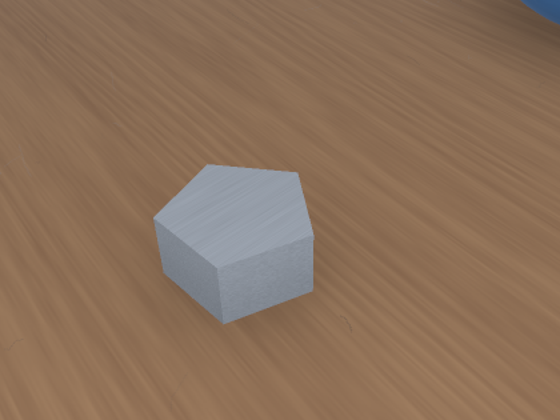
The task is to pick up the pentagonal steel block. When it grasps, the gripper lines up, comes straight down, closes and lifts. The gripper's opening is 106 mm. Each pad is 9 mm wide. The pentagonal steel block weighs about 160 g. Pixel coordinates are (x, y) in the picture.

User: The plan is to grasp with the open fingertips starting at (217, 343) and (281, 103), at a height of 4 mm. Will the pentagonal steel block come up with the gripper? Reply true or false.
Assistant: true
